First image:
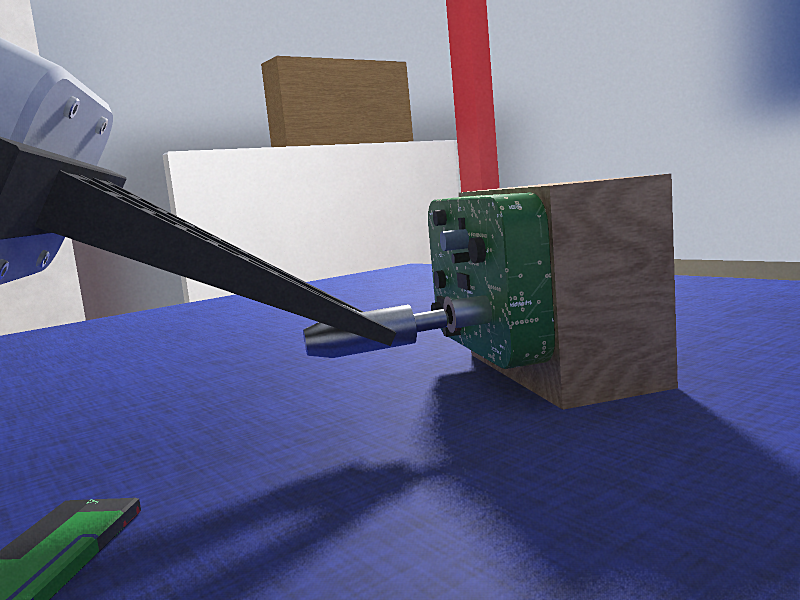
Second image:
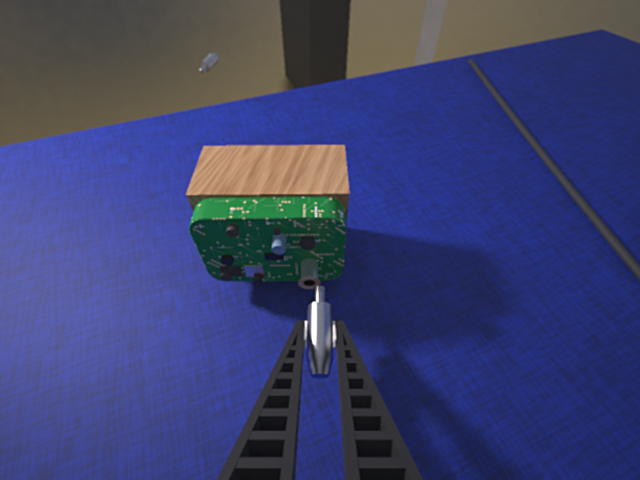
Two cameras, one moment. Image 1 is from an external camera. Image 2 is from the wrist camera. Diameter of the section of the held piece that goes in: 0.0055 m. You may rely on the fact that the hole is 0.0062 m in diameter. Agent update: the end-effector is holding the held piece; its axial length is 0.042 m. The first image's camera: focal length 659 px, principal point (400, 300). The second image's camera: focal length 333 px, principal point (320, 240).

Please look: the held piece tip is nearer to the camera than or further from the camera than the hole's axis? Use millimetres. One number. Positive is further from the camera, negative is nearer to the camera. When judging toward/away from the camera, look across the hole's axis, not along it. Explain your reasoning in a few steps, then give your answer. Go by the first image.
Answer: The first image: tip at (446, 317), hole at (449, 314)
The second image: tip at (319, 287), hole at (309, 282)
Let g be the gap along the axis, d the offset away from the first image's camera, and s the offset downward in the first image
s ≈ 0.8 mm
In the first image it looks 1.0 mm out along the axis: 0.95 g + 0.3 d = 1.0
In the second image it looks 5.3 mm across the axis (right is positive): -0.97 d + 0.23 s = 5.3
Solving: g = 2.7 mm, d = -5.3 mm
=> -5.3
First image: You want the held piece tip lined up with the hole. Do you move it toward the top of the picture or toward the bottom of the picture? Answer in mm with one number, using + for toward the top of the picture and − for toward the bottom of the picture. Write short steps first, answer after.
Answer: Tip at (446, 317), hole at (449, 314)
Gap along the axis ≈ 2.7 mm
Pushed straight in, it lands at (455, 316)
Its miss has a component of 2.8 px toward the bottom of the picture
Scale that way ≈ 3.32 px/mm
Offset = 2.8 / 3.32 = 0.8 mm
=> 0.8
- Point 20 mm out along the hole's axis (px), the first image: (386, 323)
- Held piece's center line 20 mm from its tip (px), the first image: (381, 329)
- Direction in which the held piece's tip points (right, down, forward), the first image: [0.96, -0.16, 0.21]
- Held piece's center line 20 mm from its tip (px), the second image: (319, 325)
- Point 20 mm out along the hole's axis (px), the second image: (308, 319)
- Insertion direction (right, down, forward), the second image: [-0.01, -0.77, 0.64]
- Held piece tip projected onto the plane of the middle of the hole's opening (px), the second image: (319, 282)
